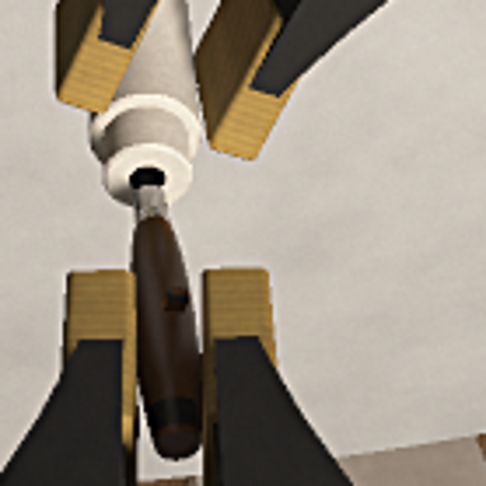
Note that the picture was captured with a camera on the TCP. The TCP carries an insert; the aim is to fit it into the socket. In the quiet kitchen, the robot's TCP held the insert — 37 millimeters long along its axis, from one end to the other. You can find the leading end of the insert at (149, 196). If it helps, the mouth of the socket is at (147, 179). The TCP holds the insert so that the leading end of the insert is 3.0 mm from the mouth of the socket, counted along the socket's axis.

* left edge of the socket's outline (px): (129, 180)
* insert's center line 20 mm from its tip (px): (163, 319)
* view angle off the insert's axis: 39°
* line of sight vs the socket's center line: 42°
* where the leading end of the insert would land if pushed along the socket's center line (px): (148, 179)

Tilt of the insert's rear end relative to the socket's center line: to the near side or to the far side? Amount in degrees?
4° to the near side
